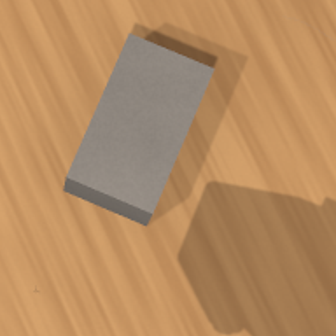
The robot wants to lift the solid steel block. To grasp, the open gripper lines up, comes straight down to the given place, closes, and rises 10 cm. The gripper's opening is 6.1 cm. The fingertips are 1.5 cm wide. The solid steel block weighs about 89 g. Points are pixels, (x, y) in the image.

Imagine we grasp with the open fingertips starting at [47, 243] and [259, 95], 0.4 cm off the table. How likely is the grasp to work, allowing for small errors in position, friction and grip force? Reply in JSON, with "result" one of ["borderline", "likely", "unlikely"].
{"result": "borderline"}
